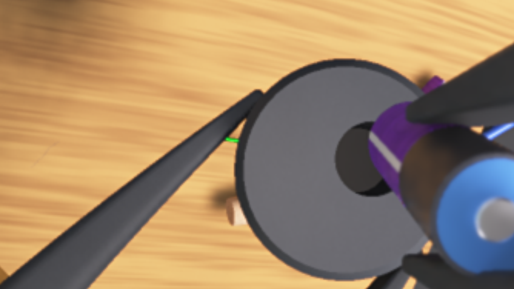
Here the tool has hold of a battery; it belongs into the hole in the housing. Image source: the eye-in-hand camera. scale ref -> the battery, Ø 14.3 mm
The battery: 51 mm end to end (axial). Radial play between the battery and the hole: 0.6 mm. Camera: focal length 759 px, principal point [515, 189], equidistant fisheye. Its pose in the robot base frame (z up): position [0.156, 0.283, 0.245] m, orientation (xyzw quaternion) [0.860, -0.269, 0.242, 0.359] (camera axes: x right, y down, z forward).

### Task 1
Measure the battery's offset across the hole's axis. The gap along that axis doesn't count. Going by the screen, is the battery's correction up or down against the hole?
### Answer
The correction is down on the screen.

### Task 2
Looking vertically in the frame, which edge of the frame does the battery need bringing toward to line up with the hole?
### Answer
The bottom edge

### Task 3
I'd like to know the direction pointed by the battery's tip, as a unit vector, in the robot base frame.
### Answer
[0.11, -0.47, -0.88]

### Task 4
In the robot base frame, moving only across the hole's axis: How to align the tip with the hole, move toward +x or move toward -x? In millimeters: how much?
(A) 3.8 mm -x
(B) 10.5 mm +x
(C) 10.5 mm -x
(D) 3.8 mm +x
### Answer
A

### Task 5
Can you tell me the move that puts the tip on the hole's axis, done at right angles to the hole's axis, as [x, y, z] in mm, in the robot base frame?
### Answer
[-3.8, -0.1, 0.1]

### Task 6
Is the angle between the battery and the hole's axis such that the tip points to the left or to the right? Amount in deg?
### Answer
0°

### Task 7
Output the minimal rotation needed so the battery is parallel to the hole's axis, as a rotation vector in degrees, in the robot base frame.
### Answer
[-9, 5, -4]

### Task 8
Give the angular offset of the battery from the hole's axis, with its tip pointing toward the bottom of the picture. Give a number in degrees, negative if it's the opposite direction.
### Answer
-11

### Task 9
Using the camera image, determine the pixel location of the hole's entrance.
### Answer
[372, 159]

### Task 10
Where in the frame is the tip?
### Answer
[409, 142]

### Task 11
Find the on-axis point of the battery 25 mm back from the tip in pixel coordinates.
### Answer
[443, 171]

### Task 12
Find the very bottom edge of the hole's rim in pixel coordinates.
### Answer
[372, 197]

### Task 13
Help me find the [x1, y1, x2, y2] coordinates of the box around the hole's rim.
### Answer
[335, 121, 409, 196]

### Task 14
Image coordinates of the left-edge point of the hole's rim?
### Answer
[334, 159]

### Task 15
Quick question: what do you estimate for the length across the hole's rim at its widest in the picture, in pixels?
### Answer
76 px

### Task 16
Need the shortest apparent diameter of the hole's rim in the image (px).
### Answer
74 px

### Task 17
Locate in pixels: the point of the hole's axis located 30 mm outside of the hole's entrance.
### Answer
[396, 157]

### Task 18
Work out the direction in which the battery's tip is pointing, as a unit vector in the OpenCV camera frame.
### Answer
[-0.32, -0.22, 0.92]

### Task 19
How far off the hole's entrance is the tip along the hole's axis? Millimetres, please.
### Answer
Hard to tell when looking along the axis: roughly 15 to 32 mm. A side view would help.

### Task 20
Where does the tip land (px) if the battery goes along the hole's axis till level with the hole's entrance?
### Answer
[386, 146]

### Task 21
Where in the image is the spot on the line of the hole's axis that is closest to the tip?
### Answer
[393, 157]
